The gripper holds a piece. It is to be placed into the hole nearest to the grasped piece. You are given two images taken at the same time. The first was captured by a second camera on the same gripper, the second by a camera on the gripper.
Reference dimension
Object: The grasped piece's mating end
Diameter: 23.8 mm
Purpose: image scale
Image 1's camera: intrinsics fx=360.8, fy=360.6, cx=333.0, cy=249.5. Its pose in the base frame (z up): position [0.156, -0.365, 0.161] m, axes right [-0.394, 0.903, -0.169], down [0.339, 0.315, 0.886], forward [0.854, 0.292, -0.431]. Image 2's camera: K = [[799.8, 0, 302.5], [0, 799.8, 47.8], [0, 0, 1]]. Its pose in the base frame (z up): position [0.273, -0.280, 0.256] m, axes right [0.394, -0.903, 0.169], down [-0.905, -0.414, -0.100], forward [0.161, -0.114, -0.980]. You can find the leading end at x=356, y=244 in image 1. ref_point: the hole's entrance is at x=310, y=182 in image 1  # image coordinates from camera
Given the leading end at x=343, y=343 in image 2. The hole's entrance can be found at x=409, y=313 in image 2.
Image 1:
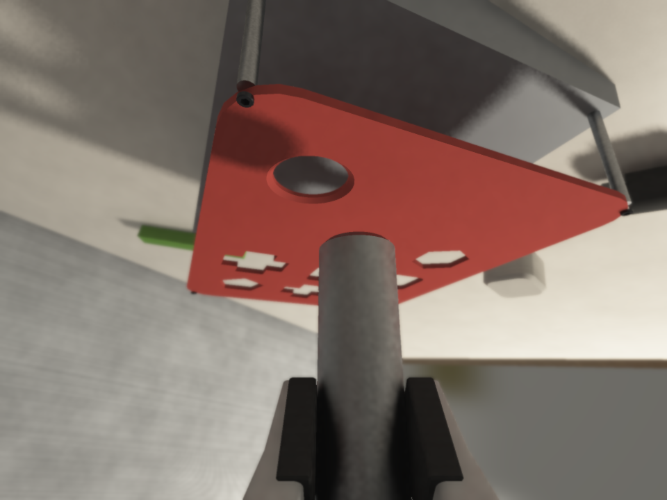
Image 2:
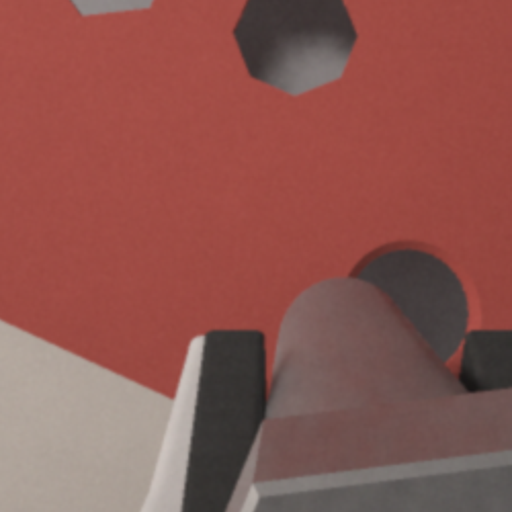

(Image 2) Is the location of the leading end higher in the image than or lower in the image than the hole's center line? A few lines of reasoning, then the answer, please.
Leading end at x=343, y=343, hole at x=409, y=313
Gap along the axis ≈ 24.0 mm
Pushed straight in, it lands at x=337, y=322
Its miss has a component of 8.6 px toward the bottom of the picture
Scale that way ≈ 4.93 px/mm
Offset = 8.6 / 4.93 = 1.7 mm
Answer: lower
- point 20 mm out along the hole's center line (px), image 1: x=309, y=235
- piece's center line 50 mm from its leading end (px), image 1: x=361, y=417
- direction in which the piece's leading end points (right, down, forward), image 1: [0.00, -0.93, 0.37]
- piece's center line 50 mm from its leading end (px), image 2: x=364, y=421
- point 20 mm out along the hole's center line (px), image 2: x=423, y=329
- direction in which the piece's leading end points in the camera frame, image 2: [0.00, 0.18, 0.98]
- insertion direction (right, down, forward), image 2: [0.00, 0.18, 0.98]
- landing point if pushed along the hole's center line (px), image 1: x=354, y=179
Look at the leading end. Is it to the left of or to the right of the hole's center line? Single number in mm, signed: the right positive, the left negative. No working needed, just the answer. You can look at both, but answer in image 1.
15.2
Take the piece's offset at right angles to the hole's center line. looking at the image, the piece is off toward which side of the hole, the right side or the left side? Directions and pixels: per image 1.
the right side
